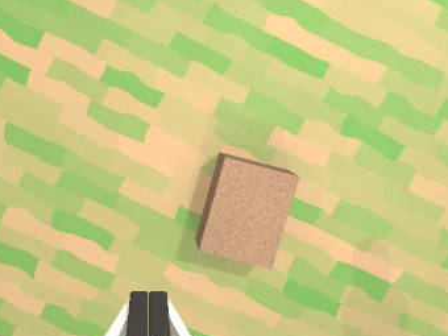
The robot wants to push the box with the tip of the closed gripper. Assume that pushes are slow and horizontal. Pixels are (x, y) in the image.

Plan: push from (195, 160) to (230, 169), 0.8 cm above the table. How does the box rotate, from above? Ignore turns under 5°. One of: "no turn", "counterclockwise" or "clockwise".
clockwise
